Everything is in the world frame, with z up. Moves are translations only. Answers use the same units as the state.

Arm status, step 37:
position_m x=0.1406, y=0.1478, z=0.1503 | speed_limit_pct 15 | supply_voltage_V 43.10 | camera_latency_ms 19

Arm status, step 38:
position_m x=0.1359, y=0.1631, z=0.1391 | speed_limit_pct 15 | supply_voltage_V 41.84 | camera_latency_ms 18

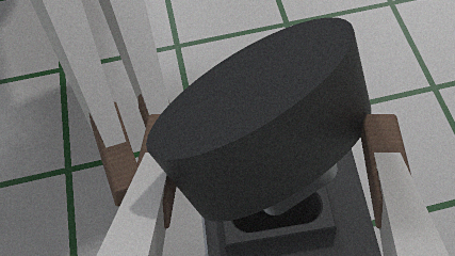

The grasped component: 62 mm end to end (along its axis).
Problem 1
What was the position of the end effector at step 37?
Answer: x=0.1406, y=0.1478, z=0.1503
